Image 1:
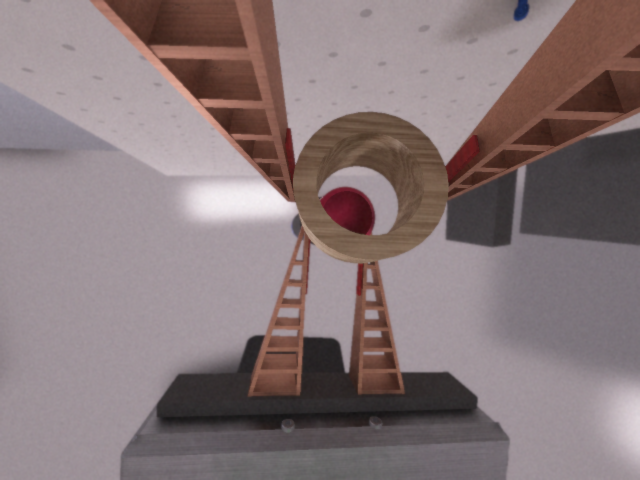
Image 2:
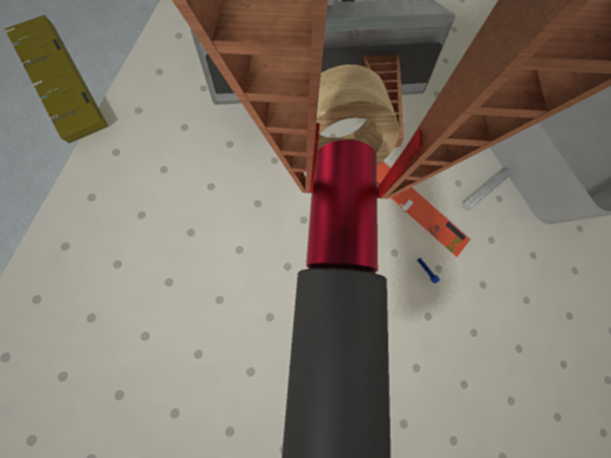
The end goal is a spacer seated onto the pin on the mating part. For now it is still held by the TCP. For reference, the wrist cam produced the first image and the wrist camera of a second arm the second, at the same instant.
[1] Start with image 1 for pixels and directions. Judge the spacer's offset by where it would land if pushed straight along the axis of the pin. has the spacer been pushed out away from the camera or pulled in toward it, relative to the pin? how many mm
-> pushed out away from the camera, 3 mm

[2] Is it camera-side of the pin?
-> No.

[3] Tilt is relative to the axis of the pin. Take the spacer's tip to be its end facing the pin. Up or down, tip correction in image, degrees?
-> Up 12°

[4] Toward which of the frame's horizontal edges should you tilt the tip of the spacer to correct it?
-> Toward the top edge

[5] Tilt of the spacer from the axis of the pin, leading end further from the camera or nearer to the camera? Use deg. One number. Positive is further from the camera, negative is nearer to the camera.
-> 5

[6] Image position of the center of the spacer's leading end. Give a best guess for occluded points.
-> (357, 204)

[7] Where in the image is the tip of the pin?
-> (347, 217)

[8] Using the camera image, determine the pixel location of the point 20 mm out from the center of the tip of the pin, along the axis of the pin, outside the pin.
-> (365, 213)

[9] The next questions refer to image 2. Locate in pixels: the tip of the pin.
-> (344, 155)

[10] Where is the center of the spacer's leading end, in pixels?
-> (347, 147)

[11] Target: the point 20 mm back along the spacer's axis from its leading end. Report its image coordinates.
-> (339, 114)

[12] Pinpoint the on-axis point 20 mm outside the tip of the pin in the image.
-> (346, 112)

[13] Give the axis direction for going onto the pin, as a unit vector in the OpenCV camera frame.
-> [-0.09, 0.95, -0.29]

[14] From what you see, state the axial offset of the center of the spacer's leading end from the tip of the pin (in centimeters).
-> 0.6 cm

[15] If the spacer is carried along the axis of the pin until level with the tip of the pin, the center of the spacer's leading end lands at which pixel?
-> (346, 161)

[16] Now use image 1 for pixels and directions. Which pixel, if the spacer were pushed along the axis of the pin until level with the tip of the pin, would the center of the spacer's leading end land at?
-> (351, 206)

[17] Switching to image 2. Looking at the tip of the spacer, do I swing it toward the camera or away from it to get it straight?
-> Away

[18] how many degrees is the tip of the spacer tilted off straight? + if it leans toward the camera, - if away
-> +8°
